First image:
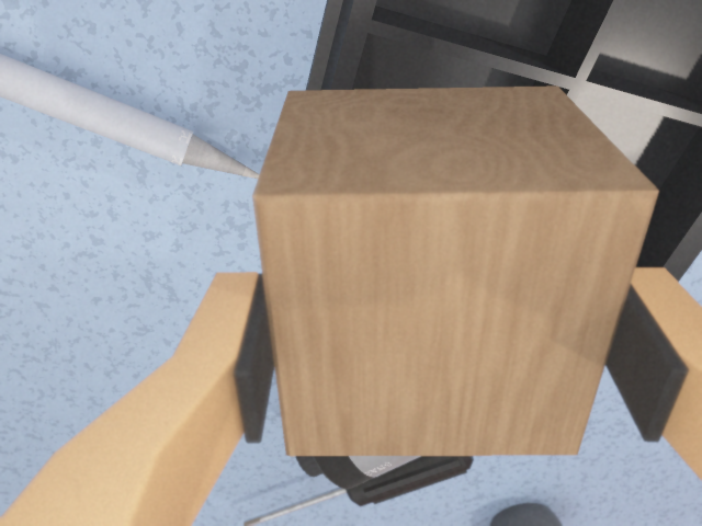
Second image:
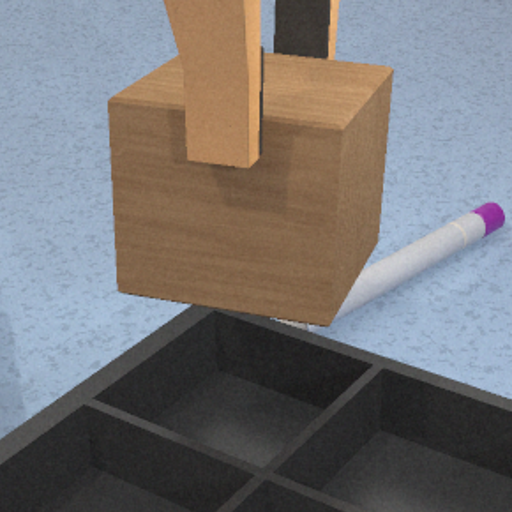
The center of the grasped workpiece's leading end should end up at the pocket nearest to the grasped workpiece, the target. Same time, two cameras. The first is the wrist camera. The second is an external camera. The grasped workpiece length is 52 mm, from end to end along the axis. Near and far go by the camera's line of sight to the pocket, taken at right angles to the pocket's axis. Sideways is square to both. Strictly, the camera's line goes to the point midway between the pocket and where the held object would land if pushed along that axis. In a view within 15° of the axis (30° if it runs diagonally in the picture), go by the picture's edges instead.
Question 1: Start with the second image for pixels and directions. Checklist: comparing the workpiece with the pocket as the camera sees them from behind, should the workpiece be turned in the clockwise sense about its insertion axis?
Yes
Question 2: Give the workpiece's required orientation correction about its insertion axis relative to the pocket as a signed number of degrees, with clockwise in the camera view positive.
17°
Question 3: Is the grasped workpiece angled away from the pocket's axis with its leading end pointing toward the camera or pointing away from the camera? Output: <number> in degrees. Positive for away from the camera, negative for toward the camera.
-4
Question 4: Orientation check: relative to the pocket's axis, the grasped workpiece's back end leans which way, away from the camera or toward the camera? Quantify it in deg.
Away, 4 degrees
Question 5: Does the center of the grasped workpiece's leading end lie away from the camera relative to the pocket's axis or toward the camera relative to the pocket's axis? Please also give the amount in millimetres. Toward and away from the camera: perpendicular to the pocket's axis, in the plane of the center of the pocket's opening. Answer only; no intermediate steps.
Away, 9.1 mm
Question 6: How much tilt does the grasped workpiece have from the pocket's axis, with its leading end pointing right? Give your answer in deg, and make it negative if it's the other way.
-3
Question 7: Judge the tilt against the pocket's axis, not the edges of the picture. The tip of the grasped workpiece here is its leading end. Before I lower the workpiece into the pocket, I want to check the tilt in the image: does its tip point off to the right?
No
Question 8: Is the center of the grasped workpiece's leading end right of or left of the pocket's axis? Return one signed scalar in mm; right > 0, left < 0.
6.6
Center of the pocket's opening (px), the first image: (434,160)
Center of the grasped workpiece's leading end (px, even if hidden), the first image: (416,205)
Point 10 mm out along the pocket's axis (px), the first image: (441,175)
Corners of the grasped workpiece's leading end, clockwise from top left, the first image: (293,93), (551,89), (515,296), (309,297)
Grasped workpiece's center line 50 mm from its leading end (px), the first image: (440,341)
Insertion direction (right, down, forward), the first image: [-0.07, -0.57, 0.82]
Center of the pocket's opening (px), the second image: (235,381)
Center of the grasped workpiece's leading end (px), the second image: (255,268)
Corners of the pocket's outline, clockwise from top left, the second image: (91,398), (214,310), (373,364), (262,468)
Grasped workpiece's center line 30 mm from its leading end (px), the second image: (257,164)
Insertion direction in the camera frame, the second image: [0.01, 0.80, 0.60]
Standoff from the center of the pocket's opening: 31.9 mm
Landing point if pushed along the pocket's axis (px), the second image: (257,363)
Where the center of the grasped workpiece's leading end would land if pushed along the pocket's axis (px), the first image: (398,152)
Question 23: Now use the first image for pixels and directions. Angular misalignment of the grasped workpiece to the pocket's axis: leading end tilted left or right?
Right
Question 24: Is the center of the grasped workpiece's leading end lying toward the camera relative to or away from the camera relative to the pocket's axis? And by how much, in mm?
Toward, 7.0 mm
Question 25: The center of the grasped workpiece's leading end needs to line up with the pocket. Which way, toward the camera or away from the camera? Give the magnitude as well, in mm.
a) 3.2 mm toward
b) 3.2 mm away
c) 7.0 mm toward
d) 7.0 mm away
d
